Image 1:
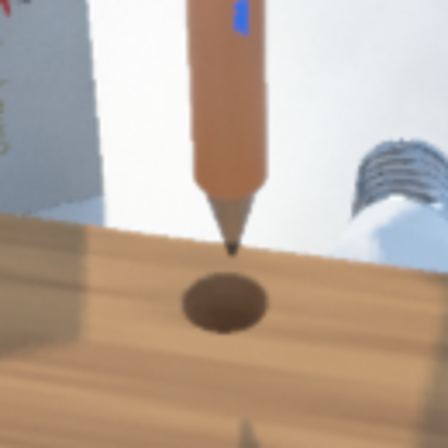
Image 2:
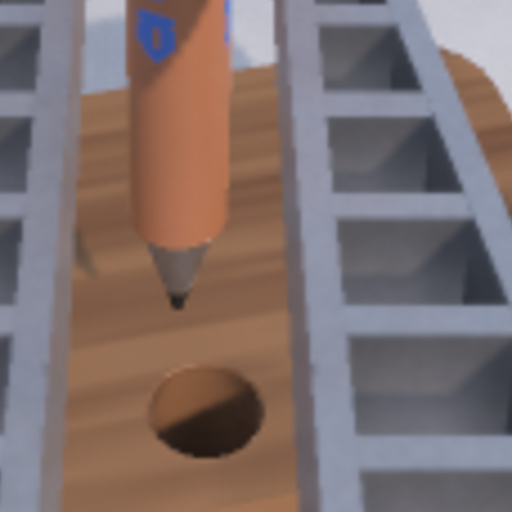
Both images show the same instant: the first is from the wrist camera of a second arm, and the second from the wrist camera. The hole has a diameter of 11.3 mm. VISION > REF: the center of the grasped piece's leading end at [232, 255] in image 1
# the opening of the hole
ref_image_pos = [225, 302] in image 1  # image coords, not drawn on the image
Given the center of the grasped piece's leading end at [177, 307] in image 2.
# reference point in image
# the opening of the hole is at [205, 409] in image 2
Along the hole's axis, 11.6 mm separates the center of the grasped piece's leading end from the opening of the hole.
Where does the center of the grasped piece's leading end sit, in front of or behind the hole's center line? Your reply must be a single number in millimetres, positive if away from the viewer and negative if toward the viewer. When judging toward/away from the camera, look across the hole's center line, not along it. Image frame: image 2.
+2.8
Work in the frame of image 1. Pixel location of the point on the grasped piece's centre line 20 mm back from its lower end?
[229, 127]
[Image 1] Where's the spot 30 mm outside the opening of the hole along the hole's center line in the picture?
[219, 118]
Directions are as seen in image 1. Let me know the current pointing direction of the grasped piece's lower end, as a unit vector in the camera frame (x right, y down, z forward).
[0.03, 0.77, 0.64]
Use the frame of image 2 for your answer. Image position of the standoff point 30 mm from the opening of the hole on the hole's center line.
[208, 191]
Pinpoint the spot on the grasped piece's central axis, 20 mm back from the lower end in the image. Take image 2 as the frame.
[178, 156]
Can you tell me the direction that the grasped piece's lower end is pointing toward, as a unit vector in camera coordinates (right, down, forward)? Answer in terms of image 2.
[0.00, 0.83, 0.56]
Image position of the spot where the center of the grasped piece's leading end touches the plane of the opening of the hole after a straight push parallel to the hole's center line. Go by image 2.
[177, 386]
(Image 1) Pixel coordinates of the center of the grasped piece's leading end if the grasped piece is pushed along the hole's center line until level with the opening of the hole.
[234, 322]
